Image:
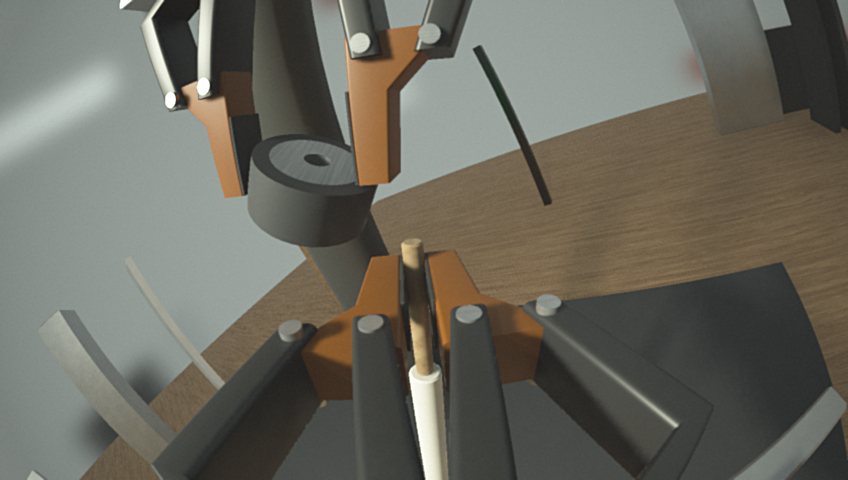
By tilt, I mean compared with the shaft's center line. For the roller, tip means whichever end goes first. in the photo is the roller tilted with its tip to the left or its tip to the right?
left
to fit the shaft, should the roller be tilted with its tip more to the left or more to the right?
right
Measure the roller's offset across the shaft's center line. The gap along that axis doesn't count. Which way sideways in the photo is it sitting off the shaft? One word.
left
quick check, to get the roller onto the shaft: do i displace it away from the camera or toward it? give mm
toward the camera, 17.9 mm
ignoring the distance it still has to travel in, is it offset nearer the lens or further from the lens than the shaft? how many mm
further from the lens, 17.9 mm
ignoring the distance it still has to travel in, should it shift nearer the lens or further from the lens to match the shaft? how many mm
nearer the lens, 17.9 mm
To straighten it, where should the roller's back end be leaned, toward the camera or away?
It should be leaned away from the camera.
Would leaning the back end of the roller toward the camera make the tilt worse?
Yes
